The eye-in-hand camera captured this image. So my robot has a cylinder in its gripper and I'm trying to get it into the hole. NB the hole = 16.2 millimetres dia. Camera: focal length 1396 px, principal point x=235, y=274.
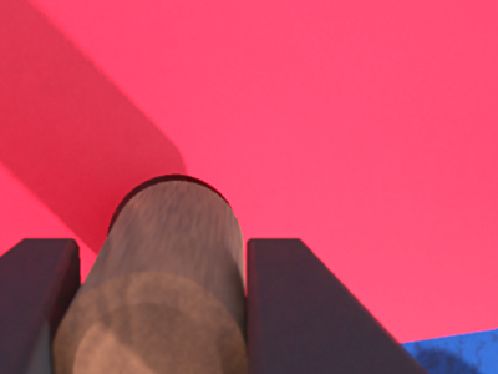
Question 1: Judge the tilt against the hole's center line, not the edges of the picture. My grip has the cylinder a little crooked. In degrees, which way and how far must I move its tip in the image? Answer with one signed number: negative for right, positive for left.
15°
